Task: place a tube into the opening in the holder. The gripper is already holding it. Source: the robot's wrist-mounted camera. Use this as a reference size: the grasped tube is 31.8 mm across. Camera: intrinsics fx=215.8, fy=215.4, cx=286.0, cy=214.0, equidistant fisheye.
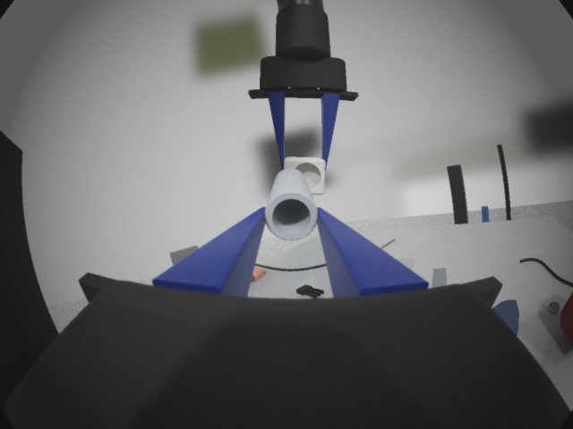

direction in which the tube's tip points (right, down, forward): [0.01, -0.35, 0.94]
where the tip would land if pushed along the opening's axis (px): (290, 180)
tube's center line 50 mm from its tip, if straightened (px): (290, 195)
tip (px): (290, 184)
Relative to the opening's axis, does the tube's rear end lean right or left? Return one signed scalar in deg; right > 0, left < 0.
1
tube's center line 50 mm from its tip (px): (290, 198)
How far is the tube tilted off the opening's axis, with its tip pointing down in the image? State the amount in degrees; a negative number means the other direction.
-2
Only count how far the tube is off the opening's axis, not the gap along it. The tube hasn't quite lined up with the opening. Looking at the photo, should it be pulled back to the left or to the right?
It should be pulled back to the right.
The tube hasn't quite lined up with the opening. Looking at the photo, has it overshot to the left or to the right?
It has overshot to the left.
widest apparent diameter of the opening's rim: 29 px
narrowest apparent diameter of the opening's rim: 29 px
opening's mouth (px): (306, 177)
